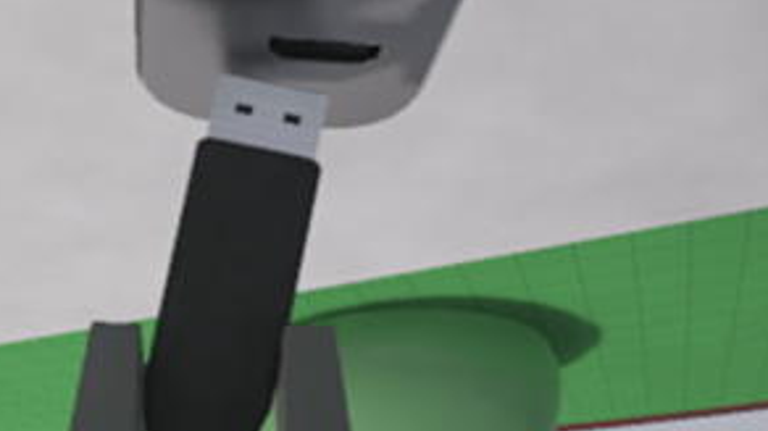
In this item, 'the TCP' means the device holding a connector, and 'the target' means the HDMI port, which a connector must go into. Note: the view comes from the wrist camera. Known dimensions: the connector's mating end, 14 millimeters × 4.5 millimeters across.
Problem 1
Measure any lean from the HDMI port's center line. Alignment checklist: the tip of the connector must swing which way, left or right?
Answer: left
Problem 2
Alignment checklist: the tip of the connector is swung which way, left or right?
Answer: right
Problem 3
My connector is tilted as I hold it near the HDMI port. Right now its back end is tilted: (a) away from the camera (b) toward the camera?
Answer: a
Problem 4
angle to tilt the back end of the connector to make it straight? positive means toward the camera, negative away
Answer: +15°
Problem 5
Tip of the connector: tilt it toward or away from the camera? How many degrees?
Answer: Away, 15°
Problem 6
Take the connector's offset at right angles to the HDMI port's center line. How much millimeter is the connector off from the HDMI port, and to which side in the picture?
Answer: 6 mm to the left
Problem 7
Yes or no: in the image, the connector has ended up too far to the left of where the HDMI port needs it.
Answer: Yes
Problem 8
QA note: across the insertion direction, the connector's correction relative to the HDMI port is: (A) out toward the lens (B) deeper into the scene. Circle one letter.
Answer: A
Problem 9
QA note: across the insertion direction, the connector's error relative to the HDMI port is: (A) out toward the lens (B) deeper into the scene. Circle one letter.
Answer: B
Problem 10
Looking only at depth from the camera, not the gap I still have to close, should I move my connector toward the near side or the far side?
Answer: Toward the near side.
